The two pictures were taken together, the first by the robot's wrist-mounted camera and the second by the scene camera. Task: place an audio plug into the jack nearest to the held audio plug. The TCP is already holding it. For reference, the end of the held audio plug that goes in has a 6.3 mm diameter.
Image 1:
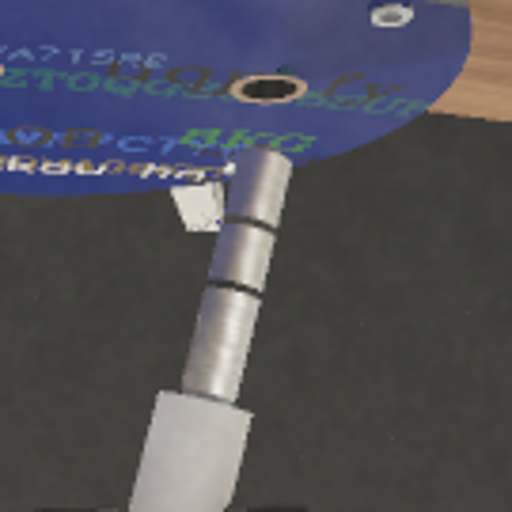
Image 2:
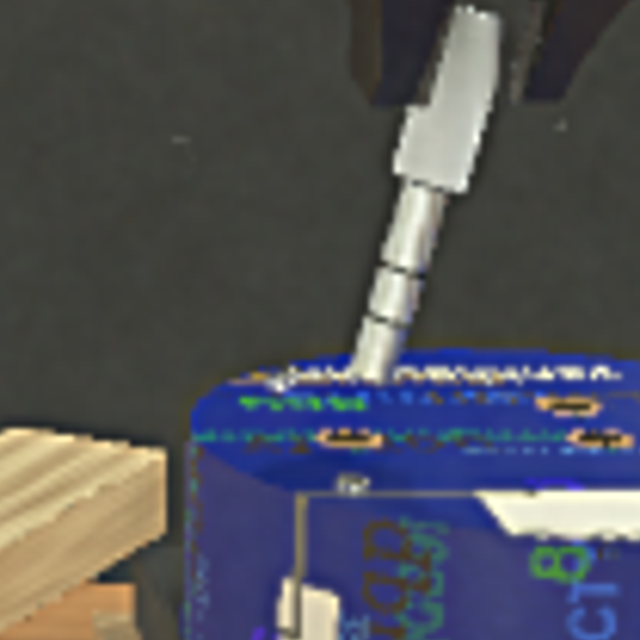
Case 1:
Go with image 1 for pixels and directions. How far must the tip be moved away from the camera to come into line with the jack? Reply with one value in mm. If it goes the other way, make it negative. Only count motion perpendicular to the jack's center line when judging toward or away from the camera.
3.8
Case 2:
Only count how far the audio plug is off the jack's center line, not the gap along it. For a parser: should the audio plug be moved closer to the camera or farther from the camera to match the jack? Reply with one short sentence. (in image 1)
It should be moved farther from the camera.
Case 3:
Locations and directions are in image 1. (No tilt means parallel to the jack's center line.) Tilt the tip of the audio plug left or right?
Left
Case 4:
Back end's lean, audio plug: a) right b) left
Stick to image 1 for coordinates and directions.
b
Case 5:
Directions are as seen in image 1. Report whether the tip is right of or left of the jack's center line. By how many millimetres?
Left, 0.6 mm
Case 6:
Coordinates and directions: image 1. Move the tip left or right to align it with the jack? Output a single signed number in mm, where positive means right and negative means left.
0.6
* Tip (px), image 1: [266, 151]
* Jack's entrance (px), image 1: [268, 89]
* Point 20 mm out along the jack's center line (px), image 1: [275, 249]
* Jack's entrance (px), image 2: [349, 439]
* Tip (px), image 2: [369, 383]
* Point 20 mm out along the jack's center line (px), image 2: [355, 303]
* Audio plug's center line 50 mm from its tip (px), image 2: [467, 44]
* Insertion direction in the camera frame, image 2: [-0.02, 0.98, 0.19]
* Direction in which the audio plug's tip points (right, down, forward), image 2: [-0.26, 0.96, 0.10]
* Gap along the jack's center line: 9.2 mm
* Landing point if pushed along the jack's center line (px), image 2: [366, 445]
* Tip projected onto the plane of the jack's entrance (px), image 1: [263, 77]
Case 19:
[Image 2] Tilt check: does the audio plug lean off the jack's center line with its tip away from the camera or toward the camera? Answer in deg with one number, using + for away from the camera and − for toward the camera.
-7
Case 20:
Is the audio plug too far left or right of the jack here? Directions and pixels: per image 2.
right
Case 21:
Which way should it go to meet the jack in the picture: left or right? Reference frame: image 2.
Left
